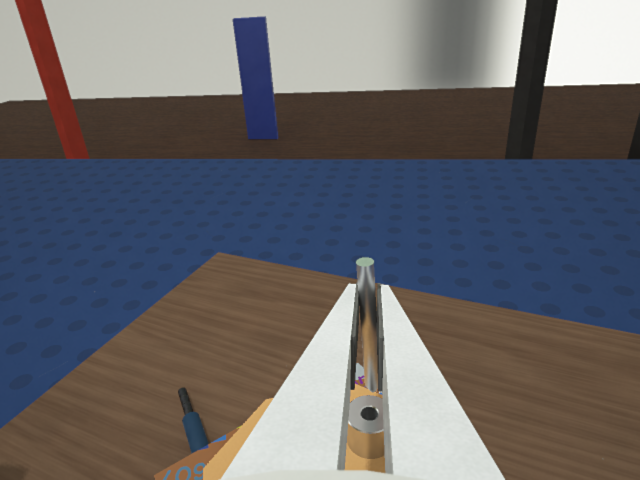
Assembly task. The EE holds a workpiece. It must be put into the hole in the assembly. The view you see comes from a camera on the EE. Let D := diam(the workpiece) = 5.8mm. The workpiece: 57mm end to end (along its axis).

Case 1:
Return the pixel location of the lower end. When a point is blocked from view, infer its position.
(372, 390)
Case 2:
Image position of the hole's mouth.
(369, 412)
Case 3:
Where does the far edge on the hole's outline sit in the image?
(369, 406)
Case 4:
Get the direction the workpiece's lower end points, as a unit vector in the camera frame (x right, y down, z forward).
[0.10, 0.88, 0.46]
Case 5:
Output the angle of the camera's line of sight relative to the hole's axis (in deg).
41 degrees
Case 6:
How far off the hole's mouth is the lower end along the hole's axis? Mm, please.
5 mm
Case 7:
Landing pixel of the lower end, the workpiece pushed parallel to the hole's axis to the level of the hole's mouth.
(372, 399)
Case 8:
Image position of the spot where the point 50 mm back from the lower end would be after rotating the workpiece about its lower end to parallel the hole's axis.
(372, 281)
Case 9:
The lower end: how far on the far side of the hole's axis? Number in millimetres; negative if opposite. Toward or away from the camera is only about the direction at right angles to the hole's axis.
6
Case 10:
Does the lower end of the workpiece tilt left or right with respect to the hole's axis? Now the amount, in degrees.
right, 2 degrees
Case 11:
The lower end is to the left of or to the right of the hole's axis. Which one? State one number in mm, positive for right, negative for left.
1
